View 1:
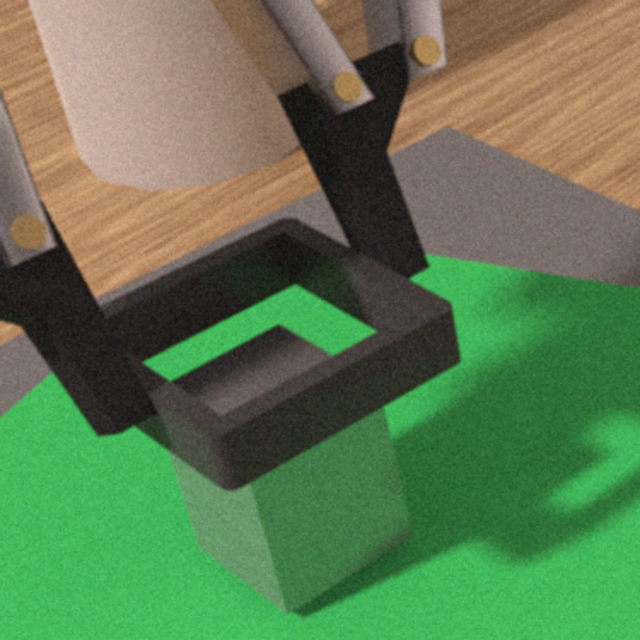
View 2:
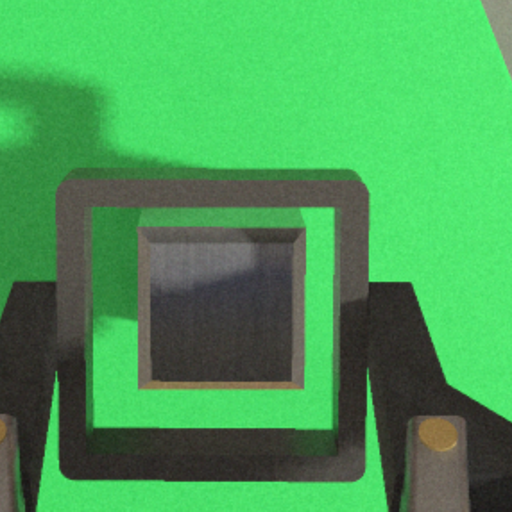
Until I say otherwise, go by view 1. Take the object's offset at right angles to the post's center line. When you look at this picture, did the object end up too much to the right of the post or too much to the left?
right
